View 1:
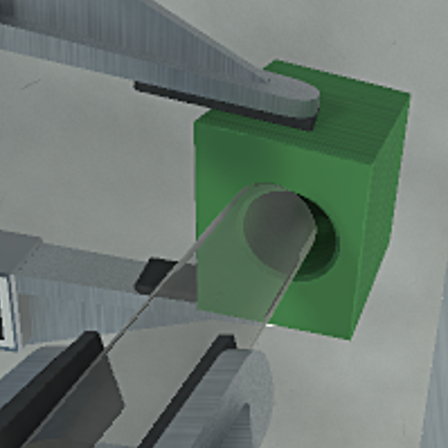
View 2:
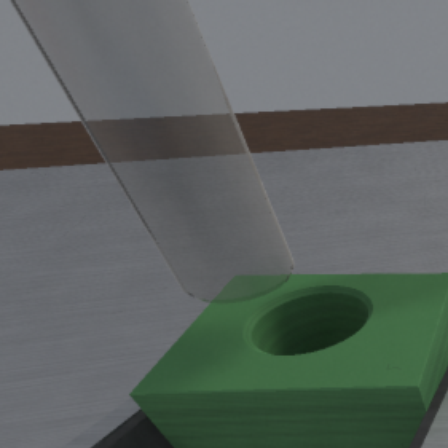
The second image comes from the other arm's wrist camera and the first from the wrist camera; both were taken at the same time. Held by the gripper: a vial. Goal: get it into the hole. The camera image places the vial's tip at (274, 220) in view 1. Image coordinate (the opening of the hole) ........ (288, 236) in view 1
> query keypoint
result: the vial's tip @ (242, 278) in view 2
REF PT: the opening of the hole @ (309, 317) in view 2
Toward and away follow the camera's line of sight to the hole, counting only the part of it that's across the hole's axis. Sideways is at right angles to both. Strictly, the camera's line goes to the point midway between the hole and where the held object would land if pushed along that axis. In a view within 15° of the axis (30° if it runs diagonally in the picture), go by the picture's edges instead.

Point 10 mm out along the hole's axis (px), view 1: (270, 264)
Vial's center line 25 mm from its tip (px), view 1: (215, 306)
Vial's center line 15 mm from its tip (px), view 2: (186, 165)
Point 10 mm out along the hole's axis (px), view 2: (281, 255)
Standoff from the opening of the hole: 7.0 mm
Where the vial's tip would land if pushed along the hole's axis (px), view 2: (264, 320)
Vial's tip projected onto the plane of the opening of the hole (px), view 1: (287, 202)
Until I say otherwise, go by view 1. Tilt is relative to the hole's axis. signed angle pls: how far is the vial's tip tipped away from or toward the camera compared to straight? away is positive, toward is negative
-2°
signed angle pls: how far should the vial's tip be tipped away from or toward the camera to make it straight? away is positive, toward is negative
+2°
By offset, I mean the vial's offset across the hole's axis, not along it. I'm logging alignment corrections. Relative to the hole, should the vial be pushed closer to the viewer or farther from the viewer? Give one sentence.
It should be pushed farther from the viewer.
